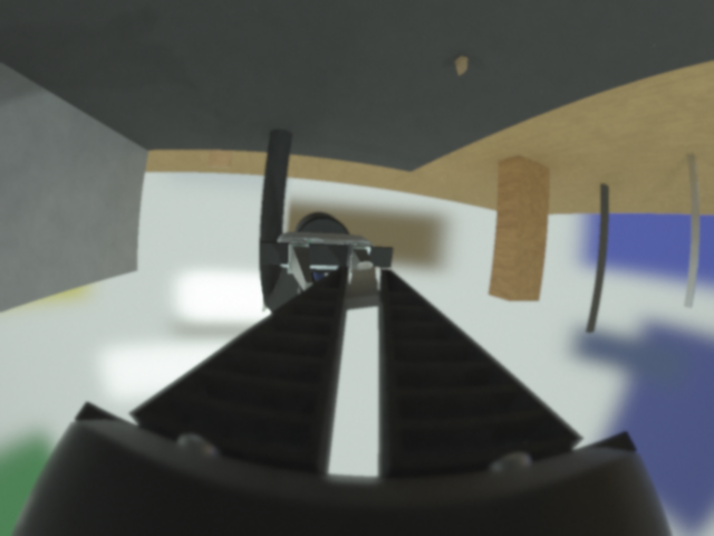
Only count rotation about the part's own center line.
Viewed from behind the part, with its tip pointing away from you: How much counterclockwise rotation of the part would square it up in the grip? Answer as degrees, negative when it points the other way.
-11
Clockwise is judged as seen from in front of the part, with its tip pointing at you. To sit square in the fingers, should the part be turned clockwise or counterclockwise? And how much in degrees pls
11 deg counterclockwise
